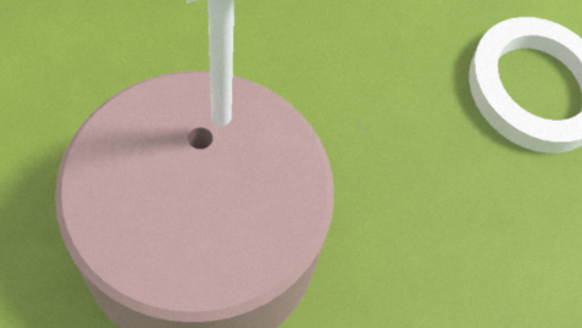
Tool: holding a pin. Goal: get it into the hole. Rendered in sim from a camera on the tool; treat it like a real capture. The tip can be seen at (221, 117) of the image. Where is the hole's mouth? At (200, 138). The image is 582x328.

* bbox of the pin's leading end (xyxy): [211, 108, 231, 125]
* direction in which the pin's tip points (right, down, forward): [0.00, 0.51, 0.86]
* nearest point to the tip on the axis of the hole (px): (199, 118)

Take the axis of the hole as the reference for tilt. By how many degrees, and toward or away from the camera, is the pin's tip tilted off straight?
4 degrees, away from the camera.

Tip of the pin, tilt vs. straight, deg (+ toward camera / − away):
-4°
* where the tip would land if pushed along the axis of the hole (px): (221, 136)
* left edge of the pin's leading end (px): (211, 117)
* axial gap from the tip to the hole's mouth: 8 mm
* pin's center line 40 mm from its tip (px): (220, 4)
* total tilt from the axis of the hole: 4 deg
